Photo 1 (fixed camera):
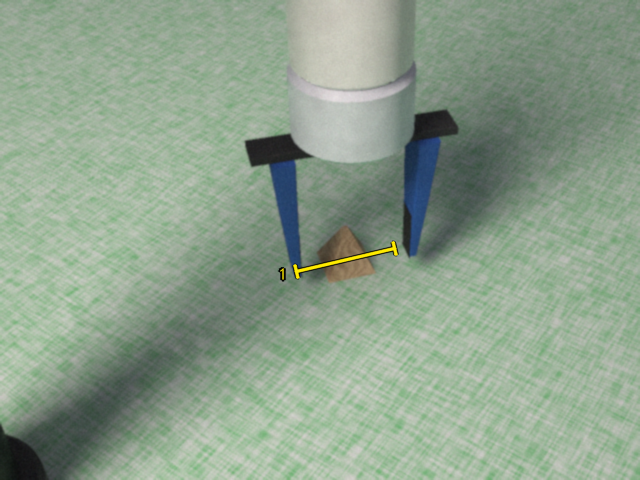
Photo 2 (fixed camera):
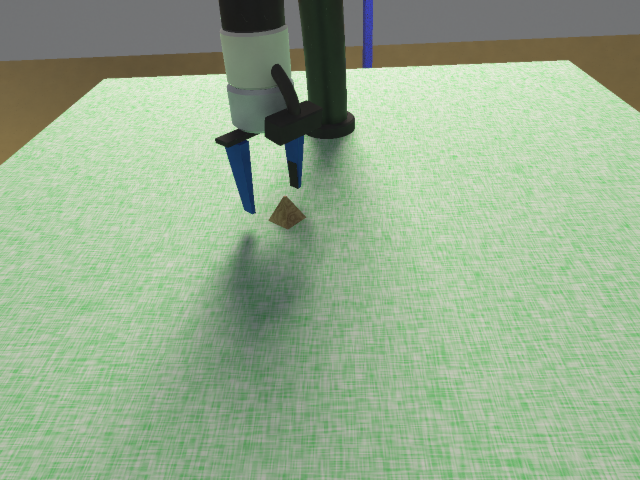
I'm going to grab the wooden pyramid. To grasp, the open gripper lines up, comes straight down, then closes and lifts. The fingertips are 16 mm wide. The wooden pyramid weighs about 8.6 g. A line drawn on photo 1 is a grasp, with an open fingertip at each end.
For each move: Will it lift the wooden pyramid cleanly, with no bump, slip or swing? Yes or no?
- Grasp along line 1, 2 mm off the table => Yes
